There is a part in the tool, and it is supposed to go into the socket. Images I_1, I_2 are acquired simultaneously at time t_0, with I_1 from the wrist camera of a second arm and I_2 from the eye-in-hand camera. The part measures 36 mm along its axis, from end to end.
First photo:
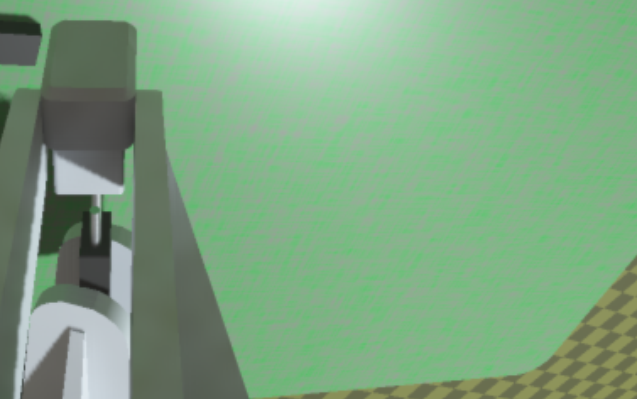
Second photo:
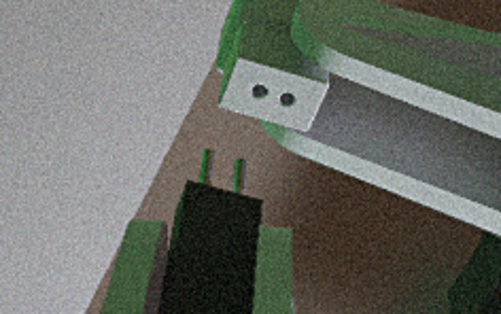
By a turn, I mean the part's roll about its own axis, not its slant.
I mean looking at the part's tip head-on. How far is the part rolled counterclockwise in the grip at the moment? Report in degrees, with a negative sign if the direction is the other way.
+15
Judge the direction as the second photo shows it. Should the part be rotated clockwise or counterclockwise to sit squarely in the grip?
counterclockwise
